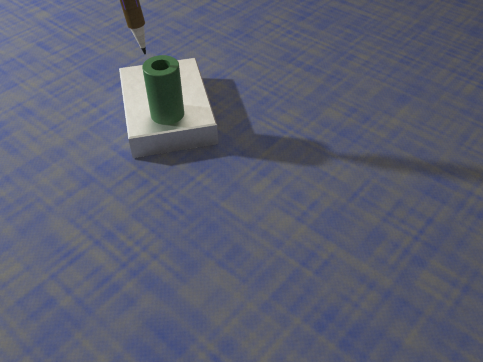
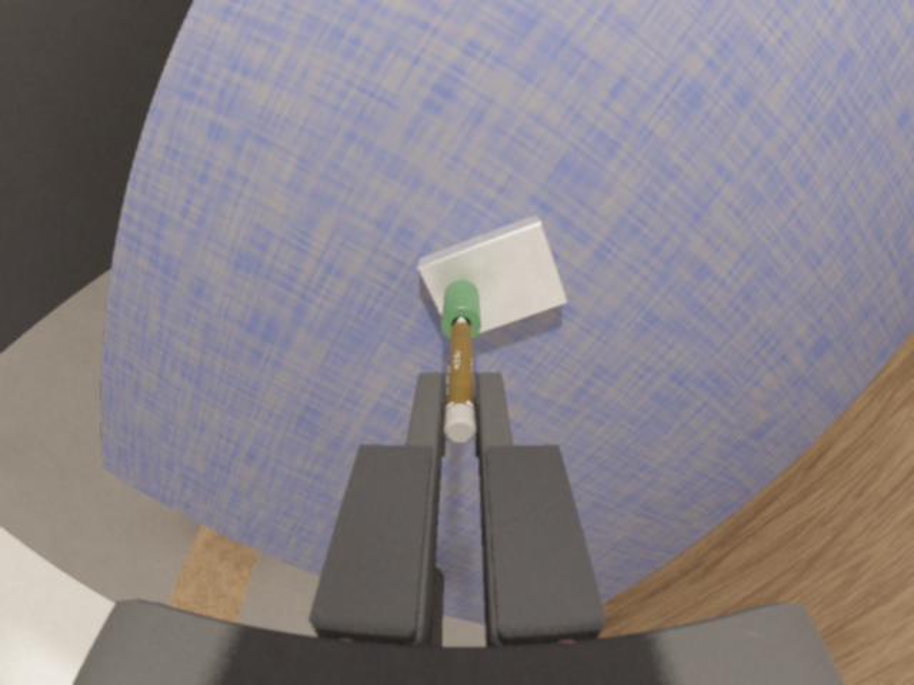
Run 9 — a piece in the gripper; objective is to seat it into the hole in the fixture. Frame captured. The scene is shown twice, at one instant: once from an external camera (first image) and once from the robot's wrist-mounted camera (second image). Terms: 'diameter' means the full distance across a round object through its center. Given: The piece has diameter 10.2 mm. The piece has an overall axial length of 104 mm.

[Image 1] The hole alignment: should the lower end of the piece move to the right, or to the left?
right
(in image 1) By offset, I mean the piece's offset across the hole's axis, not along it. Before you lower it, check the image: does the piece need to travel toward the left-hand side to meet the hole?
No
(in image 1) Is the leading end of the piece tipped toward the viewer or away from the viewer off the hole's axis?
toward
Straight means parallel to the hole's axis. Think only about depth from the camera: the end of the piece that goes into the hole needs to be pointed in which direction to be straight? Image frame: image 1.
Away from the camera
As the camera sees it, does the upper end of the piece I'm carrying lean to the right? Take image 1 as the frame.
No
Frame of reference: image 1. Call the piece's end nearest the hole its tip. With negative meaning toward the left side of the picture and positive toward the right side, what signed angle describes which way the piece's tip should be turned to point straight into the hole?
-6.3°
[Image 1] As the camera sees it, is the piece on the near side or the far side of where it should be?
the far side
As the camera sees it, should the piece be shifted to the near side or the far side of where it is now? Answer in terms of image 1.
the near side
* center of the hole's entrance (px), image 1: [160, 65]
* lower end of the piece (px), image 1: [145, 54]
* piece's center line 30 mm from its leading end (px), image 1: [131, 7]
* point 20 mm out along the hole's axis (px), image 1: [156, 35]
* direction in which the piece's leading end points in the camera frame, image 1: [0.12, 0.69, 0.71]
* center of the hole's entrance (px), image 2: [461, 325]
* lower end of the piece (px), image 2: [461, 316]
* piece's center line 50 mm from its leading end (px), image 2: [460, 358]
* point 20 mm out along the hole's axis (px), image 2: [460, 344]
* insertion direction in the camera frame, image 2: [0.00, -0.52, 0.85]
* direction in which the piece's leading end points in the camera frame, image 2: [0.00, -0.42, 0.91]
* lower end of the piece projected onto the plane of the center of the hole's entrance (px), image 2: [461, 311]
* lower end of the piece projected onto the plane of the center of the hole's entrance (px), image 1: [146, 63]
